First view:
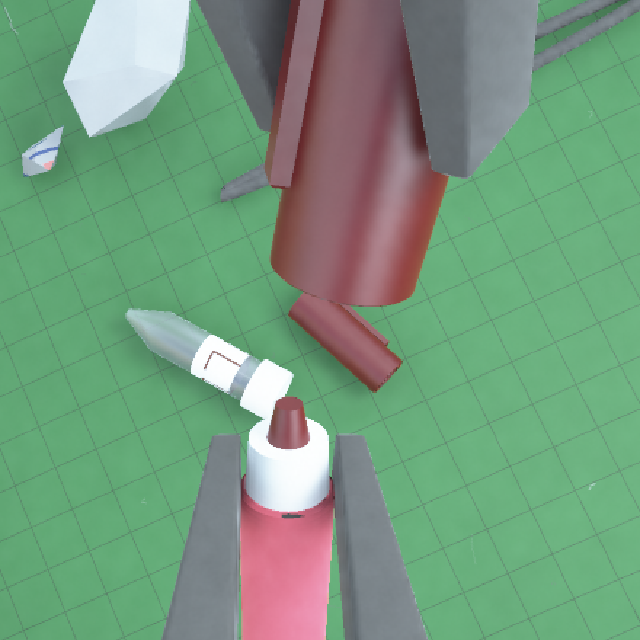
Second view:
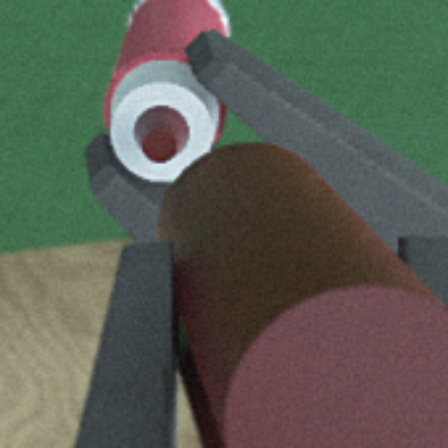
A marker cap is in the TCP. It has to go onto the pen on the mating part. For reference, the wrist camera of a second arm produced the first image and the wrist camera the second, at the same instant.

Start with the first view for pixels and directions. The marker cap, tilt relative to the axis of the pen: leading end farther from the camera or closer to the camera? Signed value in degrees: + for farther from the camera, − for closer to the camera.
1.3

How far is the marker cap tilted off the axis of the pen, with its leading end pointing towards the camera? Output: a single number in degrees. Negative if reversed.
-1.3

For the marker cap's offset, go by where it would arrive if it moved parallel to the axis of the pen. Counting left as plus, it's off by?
-7 mm

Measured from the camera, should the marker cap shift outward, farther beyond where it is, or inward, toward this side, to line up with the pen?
Outward

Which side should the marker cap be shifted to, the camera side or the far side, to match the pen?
The far side, 8 mm.

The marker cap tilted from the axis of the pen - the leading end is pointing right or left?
left

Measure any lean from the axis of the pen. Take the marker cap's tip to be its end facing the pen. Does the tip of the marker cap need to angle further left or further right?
Further right

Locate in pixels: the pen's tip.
(289, 403)

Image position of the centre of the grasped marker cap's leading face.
(342, 272)

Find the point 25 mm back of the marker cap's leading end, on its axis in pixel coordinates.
(392, 65)

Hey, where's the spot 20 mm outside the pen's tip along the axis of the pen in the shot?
(292, 284)

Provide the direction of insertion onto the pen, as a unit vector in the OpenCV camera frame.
[0.00, 0.82, 0.57]

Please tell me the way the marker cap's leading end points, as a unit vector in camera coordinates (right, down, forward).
[-0.16, 0.79, 0.59]

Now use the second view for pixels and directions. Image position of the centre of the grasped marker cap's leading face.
(246, 230)

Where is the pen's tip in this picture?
(159, 146)

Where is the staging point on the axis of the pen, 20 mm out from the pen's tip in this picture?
(151, 198)

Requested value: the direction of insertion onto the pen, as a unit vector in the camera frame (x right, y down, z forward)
[-0.01, -0.36, 0.93]

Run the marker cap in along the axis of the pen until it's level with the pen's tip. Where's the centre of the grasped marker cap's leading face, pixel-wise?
(244, 160)

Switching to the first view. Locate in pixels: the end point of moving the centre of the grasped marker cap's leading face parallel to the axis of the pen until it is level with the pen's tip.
(332, 434)
